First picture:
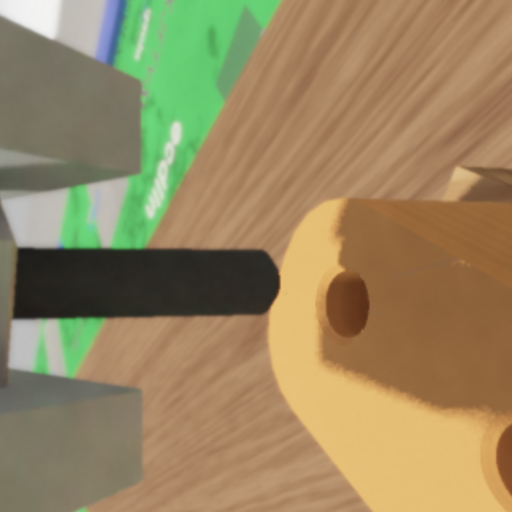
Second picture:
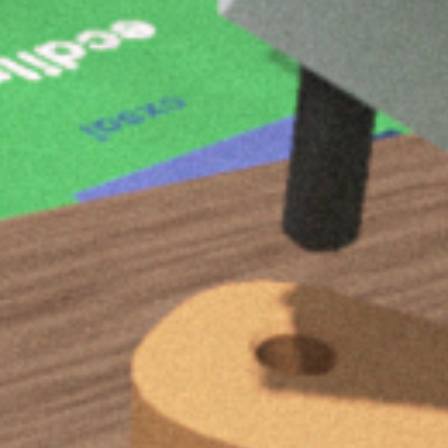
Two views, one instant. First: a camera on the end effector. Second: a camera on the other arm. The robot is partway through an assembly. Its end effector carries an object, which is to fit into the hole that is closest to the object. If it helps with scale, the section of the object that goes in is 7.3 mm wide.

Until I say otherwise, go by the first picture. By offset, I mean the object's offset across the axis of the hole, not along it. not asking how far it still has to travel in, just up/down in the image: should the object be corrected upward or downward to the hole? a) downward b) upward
a
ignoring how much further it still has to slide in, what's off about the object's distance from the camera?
it's too close
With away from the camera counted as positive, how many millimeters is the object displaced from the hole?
-1 mm
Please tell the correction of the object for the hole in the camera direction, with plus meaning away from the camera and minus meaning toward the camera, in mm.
+1 mm
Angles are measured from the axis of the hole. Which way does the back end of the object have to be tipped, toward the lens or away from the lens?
Away from the lens
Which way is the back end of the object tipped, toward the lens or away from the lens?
Toward the lens
